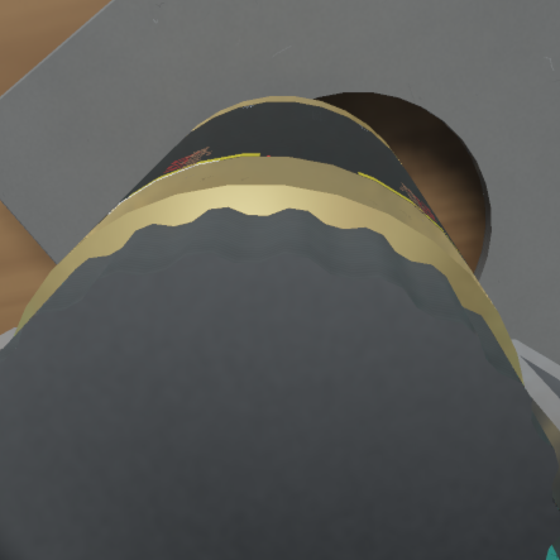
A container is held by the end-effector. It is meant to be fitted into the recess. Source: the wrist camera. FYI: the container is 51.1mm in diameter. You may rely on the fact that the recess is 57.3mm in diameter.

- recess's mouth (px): (349, 244)
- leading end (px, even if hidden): (282, 239)
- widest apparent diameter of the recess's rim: 288 px
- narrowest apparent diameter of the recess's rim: 271 px
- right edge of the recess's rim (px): (490, 208)
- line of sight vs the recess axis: 18 deg
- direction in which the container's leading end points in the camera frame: [0.05, -0.48, 0.88]
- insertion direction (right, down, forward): [0.00, -0.47, 0.88]
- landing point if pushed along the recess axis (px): (281, 228)
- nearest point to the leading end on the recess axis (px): (353, 256)

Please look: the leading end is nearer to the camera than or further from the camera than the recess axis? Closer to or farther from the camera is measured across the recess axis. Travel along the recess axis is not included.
nearer

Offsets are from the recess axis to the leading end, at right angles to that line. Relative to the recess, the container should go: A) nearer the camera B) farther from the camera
B

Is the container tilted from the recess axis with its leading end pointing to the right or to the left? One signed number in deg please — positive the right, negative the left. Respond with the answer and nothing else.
3

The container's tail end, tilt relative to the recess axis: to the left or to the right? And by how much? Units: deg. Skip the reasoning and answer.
3 deg left
